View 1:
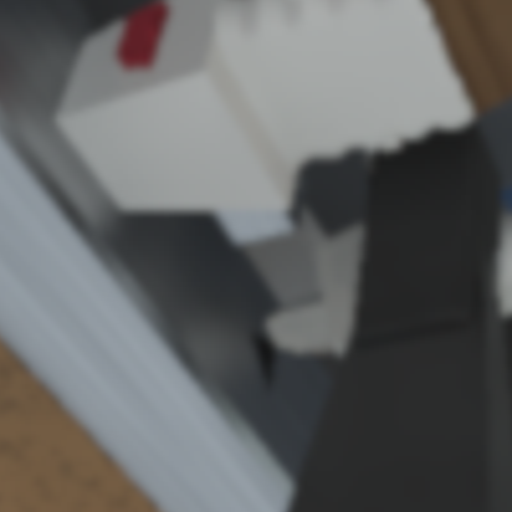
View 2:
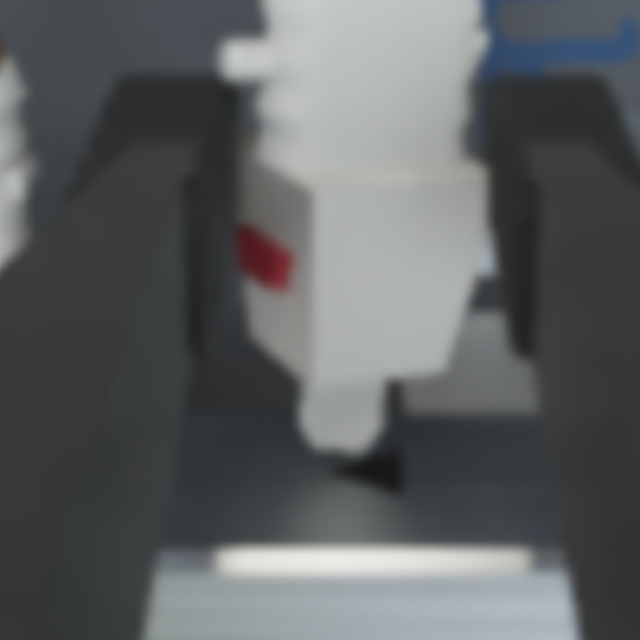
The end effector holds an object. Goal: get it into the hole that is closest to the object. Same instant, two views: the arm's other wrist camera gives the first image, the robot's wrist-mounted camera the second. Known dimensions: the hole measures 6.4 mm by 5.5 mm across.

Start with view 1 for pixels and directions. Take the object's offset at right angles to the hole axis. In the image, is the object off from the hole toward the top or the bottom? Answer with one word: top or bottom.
top
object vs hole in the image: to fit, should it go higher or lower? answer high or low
low
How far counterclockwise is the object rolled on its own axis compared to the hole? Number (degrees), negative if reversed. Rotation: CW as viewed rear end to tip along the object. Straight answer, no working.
+27
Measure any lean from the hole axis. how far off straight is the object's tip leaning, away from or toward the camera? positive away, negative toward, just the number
-9°
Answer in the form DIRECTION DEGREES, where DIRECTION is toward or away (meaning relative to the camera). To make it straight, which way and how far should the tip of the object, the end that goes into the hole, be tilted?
away 9
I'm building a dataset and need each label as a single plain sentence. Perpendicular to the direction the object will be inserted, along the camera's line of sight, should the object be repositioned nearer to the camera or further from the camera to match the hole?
It should be repositioned further from the camera.
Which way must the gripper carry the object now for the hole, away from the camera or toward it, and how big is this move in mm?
Away from the camera, 1 mm.
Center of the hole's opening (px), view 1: x=266, y=355
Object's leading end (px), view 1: x=271, y=327
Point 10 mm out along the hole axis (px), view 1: x=354, y=336
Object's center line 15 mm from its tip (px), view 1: x=409, y=291
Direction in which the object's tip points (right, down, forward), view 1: [-0.96, 0.25, 0.09]
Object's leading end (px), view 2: x=339, y=443
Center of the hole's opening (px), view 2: x=374, y=471
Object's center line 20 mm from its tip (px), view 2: x=359, y=188
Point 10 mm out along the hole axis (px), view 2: x=375, y=353
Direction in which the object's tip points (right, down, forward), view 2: [-0.08, 0.98, 0.20]
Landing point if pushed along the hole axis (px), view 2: x=339, y=462
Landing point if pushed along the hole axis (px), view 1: x=256, y=330
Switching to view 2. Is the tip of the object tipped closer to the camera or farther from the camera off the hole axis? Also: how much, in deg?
8 degrees closer
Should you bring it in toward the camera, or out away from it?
In toward the camera
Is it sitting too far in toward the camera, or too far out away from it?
Too far out away from it
